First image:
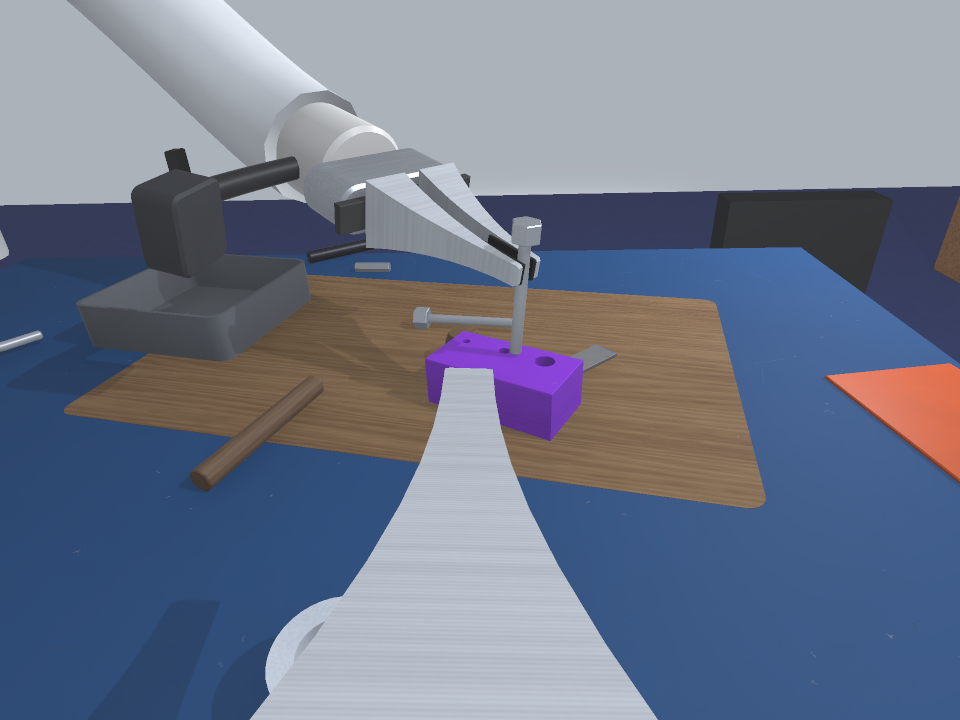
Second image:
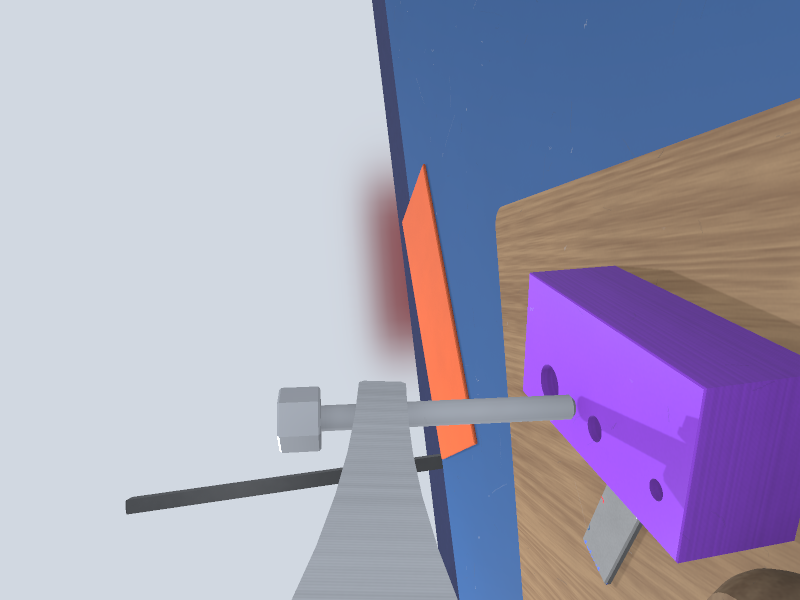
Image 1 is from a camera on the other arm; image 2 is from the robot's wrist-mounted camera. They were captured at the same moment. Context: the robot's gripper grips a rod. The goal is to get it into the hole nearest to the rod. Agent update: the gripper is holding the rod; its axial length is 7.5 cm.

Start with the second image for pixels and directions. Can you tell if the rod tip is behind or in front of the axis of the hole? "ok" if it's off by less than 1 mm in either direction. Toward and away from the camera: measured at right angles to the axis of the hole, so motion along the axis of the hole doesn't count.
Behind
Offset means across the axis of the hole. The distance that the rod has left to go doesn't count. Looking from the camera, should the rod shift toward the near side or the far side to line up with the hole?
Near side
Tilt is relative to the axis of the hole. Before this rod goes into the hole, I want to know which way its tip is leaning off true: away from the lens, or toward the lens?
Toward the lens
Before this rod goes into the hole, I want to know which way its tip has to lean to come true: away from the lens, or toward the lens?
Away from the lens
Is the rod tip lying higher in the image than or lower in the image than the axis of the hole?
Higher
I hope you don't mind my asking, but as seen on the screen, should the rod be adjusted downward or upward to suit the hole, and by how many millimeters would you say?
Downward, 6.1 mm
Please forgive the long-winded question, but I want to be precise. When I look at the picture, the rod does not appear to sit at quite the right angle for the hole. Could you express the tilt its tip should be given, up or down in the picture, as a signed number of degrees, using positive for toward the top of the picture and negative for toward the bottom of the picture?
+5°
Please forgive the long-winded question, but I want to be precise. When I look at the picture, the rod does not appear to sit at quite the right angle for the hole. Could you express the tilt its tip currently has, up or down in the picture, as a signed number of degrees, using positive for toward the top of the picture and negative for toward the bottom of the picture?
-5°
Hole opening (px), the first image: (504, 350)
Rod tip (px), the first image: (515, 352)
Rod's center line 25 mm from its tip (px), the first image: (518, 312)
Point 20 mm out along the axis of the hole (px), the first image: (503, 318)
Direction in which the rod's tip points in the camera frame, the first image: [-0.04, 0.84, 0.55]
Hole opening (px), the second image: (594, 428)
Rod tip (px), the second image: (572, 406)
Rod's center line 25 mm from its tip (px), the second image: (478, 411)
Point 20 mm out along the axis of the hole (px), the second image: (519, 439)
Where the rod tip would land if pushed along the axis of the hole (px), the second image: (578, 406)
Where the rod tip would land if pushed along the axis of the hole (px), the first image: (515, 355)
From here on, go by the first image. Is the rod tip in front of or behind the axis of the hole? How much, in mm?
5.7 mm in front
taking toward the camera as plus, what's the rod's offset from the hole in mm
+5.7 mm
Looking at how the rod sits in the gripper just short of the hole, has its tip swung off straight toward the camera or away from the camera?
Its tip has swung 4° away from the camera.
